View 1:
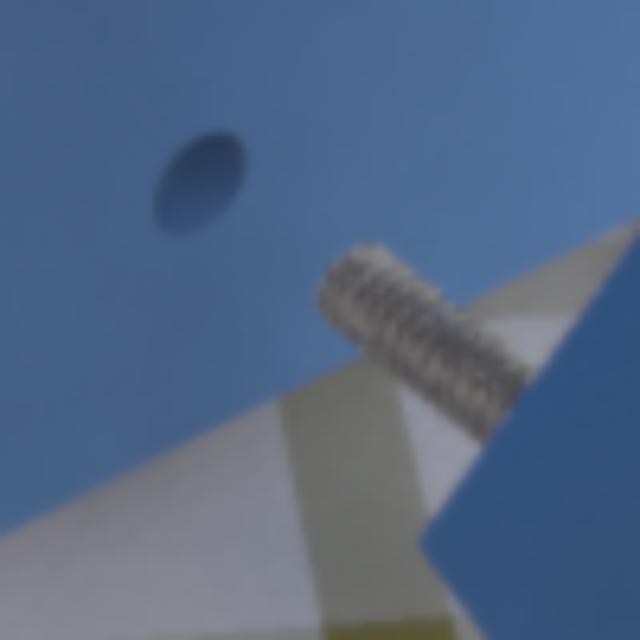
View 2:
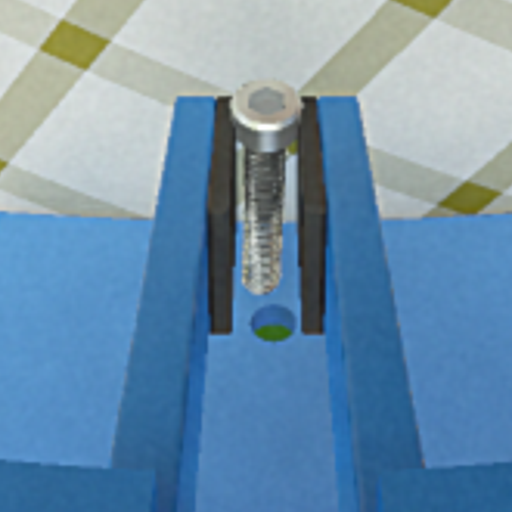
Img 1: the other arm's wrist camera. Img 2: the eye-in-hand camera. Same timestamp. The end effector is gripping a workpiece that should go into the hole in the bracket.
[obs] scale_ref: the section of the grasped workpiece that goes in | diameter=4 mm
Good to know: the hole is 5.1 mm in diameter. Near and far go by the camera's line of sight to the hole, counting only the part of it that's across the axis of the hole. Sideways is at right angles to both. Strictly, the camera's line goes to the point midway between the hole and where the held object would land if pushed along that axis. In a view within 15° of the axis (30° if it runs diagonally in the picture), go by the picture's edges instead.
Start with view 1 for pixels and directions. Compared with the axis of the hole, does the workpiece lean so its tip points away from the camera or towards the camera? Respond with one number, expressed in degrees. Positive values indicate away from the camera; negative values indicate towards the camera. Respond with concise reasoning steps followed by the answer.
If it were straight, the workpiece would be seen about 55° from end-on
It's seen about 54° from end-on
Its rear end leans 55 - 54 = 1° towards the camera, so its tip points away from the camera
=> +1
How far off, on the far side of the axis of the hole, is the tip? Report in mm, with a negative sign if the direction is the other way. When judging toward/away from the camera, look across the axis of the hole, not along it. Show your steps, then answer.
View 1: tip at (348, 281), hole at (200, 184)
View 2: tip at (261, 280), hole at (273, 323)
Let g be the gap along the axis, d the offset away from view 1's camera, and s the offset downward in view 1
s ≈ -0.5 mm
In view 1 it looks 7.3 mm out along the axis: 0.79 g + 0.62 d = 7.3
In view 2 it looks -1.3 mm across the axis (right is positive): -0.66 d + 0.75 s = -1.3
Solving: g = 8.1 mm, d = 1.4 mm
=> +1.4
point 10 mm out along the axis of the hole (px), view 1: (353, 301)
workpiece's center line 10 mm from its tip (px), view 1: (506, 405)
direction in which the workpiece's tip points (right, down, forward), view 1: [-0.71, -0.48, 0.52]
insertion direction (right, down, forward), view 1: [-0.72, -0.47, 0.50]
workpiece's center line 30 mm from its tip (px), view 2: (266, 103)
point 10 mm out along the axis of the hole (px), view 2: (274, 277)
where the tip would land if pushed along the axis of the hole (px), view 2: (261, 317)
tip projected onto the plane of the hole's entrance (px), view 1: (224, 186)
